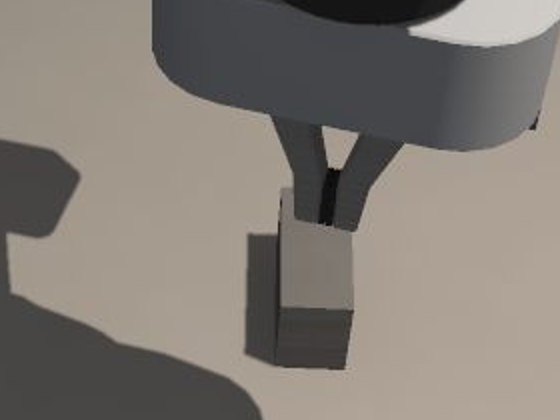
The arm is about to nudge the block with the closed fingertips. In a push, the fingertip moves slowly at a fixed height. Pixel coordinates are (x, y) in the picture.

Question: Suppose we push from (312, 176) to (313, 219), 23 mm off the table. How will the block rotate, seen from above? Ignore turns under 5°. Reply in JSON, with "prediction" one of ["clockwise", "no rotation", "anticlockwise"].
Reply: {"prediction": "no rotation"}
